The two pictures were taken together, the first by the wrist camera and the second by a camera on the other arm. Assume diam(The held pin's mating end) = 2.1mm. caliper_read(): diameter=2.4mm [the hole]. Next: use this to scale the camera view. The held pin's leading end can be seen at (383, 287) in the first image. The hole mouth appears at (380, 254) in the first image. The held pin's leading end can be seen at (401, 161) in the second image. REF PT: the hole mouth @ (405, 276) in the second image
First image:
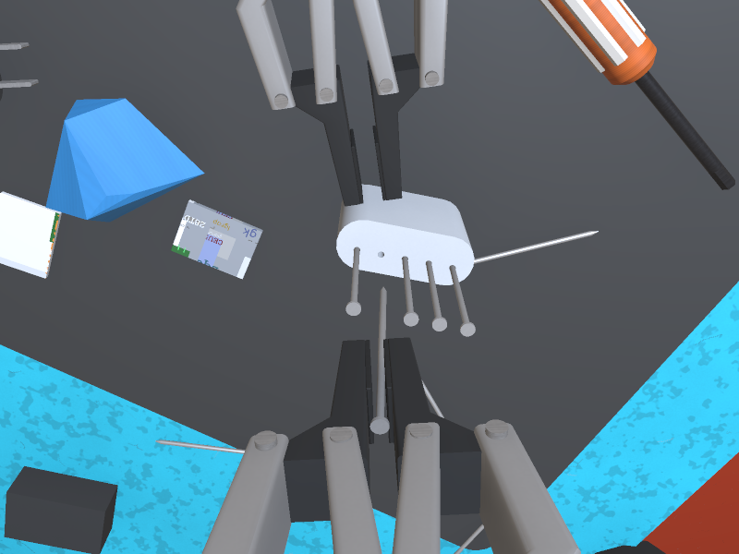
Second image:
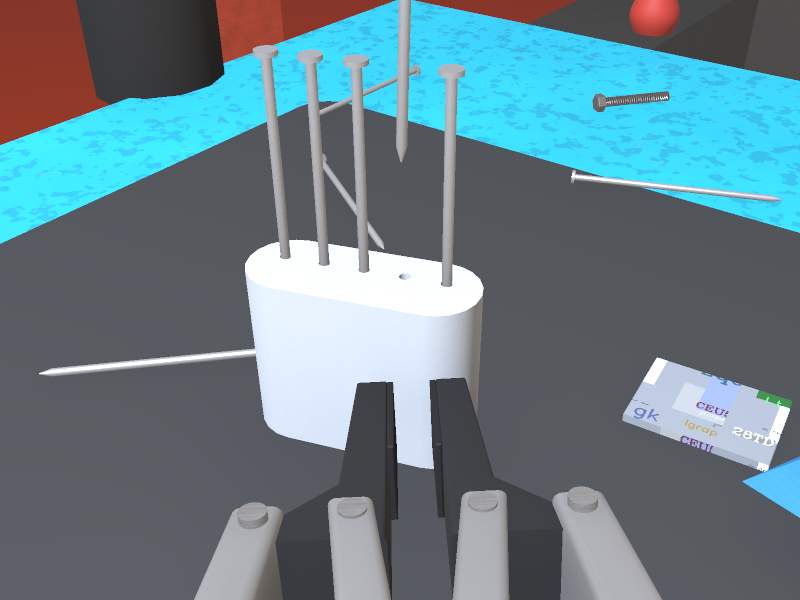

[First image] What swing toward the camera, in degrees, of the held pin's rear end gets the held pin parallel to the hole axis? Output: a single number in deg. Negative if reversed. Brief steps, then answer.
If it were straight, the held pin would be seen about 27° from end-on
It's seen about 29° from end-on
Its rear end leans 29 - 27 = 2° away from the camera, so its leading end points toward the camera
=> 2
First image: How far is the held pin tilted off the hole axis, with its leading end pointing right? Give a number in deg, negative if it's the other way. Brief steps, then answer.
Leading end at (383, 287)
50 mm back along its center line: (380, 382)
If it were straight, that would be at (386, 375)
The difference has a component of 5.4 px left
At about 3.9 px/mm, that's 5.4 / 3.9 = 1.4 mm
Its rear end leans asin(1.4 / 50) = 2° that way, so its leading end points right
=> 2
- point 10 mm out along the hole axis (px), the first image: (381, 266)
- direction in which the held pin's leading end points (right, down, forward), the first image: [0.03, -0.48, 0.88]
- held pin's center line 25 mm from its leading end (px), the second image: (404, 25)
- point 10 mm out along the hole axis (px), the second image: (404, 233)
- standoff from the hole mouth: 25.0 mm
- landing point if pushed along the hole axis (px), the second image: (402, 275)
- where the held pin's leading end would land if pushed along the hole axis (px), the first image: (382, 255)
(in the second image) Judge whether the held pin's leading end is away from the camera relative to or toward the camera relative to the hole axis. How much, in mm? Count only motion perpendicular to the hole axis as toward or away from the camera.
away, 0.5 mm
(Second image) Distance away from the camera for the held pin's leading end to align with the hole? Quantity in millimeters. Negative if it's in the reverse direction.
-0.5
